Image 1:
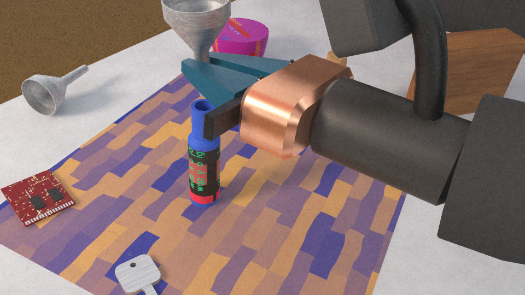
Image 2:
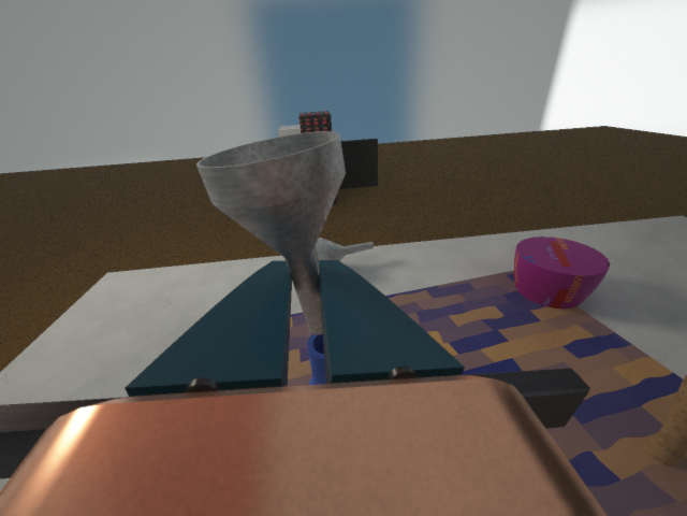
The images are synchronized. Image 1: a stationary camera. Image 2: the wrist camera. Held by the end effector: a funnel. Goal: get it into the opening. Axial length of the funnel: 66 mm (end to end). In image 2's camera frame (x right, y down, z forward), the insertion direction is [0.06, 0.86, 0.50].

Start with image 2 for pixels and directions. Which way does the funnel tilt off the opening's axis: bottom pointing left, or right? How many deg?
Right, 6 degrees
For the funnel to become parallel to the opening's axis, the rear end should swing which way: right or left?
Right
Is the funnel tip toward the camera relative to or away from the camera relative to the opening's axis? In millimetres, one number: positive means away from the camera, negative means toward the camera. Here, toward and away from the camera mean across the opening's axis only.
-4
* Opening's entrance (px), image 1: (203, 105)
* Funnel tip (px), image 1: (205, 93)
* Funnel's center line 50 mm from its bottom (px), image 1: (198, 24)
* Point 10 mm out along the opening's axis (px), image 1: (203, 93)
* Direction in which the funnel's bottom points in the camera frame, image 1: [0.00, 0.73, 0.68]
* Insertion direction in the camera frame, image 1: [-0.07, 0.78, 0.62]
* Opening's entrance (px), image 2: (328, 342)
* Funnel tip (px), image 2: (319, 327)
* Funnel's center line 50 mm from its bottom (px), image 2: (285, 204)
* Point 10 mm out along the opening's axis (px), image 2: (326, 324)
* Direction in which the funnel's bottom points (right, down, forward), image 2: [0.16, 0.85, 0.50]
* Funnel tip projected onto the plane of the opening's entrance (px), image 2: (322, 349)
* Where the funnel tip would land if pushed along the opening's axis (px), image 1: (205, 109)
